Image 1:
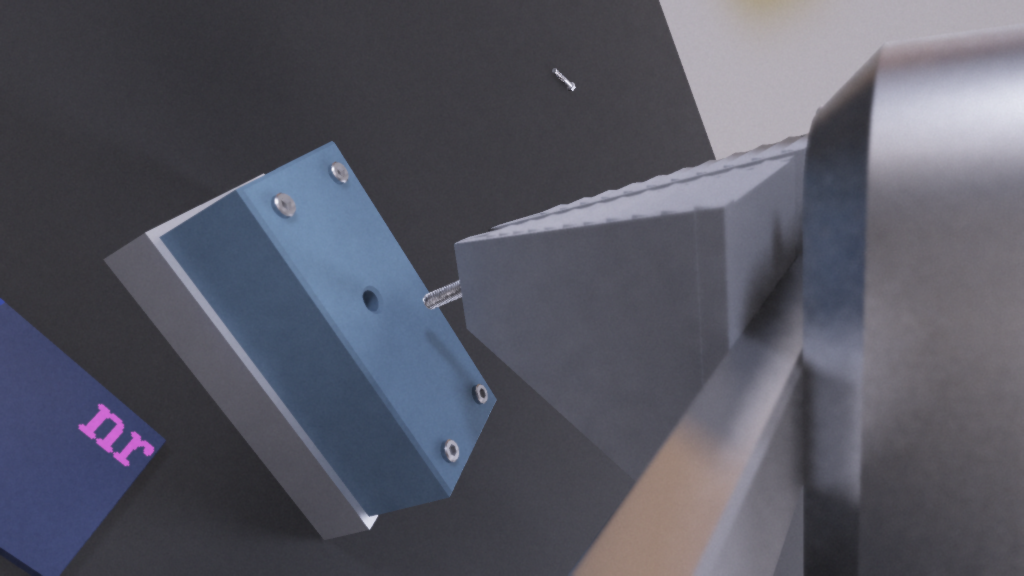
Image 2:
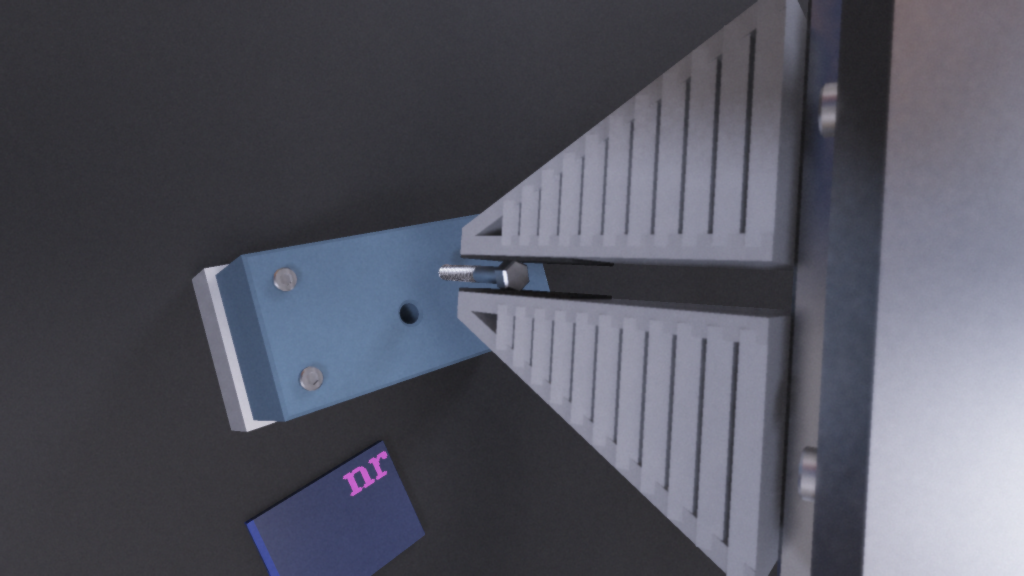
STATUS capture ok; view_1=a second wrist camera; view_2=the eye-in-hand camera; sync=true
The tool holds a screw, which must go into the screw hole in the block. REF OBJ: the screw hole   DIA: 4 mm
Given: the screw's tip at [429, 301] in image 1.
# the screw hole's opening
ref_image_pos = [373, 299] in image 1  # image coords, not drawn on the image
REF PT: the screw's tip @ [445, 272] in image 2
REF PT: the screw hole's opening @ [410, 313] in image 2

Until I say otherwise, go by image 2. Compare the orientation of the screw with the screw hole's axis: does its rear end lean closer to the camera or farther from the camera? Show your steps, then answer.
Tip at [445, 272]
20 mm back along its center line: [505, 275]
If it were straight, that would be at [507, 250]
The difference has a component of 7.5 px closer to the camera
At about 4.91 px/mm, that's 7.5 / 4.91 = 1.5 mm
Its rear end leans asin(1.5 / 20) = 4° that way, so its tip points farther from the camera
Answer: closer
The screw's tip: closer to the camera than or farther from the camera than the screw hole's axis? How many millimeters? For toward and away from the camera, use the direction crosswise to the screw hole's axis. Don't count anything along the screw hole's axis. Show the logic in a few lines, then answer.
Image 2: tip at [445, 272], screw hole at [410, 313]
Image 1: tip at [429, 301], screw hole at [373, 299]
Let g be the gap along the axis, d the offset away from image 2's camera, and s the offset downward in image 2
s ≈ -5.4 mm
In image 2 it looks 8.0 mm out along the axis: 0.47 g + 0.88 d + 0.04 s = 8.0
In image 1 it looks 8.8 mm out along the axis: 0.79 g + 0.18 d - 0.59 s = 8.8
Solving: g = 5.7 mm, d = 6.3 mm
Answer: farther, 6.3 mm
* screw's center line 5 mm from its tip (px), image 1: [447, 293]
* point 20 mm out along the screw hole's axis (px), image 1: [464, 259]
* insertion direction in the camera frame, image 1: [-0.83, 0.34, 0.44]
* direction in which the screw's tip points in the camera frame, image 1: [-0.73, 0.31, 0.61]
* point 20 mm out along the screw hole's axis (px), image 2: [467, 297]
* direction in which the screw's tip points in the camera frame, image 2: [-0.57, -0.03, 0.82]
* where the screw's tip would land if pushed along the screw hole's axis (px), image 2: [430, 277]
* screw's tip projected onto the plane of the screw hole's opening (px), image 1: [405, 312]
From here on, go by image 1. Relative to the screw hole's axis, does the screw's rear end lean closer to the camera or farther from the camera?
closer
